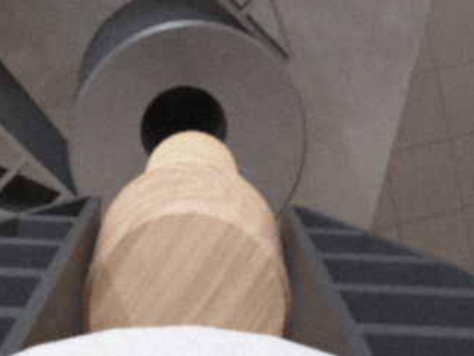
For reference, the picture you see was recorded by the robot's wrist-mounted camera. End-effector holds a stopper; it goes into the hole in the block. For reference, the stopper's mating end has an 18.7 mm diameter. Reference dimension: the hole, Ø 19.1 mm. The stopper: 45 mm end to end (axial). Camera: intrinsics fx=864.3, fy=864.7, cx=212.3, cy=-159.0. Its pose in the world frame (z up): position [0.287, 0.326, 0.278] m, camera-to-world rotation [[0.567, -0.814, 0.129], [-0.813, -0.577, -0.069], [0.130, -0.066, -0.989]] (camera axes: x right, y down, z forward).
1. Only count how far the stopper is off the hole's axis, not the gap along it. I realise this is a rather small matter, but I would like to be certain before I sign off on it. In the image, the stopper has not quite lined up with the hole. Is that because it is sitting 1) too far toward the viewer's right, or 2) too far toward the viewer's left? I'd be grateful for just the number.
2

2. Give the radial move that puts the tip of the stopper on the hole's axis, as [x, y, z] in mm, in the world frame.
[-1.5, -2.8, -0.1]

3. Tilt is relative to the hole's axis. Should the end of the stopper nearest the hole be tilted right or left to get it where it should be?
left

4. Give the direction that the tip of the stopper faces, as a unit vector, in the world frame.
[0.10, -0.07, -0.99]

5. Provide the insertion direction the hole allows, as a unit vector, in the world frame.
[0.05, 0.01, -1.00]

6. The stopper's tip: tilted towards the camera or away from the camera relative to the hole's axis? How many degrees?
1.6° away

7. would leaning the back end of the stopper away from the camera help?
yes

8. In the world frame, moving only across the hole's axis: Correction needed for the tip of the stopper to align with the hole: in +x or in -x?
-x

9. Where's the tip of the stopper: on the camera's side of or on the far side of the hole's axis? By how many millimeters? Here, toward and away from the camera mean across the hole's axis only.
3.1 mm to the camera's side

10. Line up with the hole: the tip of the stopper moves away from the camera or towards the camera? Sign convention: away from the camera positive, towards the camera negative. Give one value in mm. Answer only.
3.1

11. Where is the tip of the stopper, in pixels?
(191, 178)

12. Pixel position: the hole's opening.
(183, 129)

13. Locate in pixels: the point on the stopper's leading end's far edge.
(202, 223)

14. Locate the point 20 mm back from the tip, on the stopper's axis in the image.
(189, 226)

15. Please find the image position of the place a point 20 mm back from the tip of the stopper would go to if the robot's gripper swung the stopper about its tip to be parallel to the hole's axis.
(202, 227)

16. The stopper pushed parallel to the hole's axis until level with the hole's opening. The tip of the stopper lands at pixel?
(177, 116)
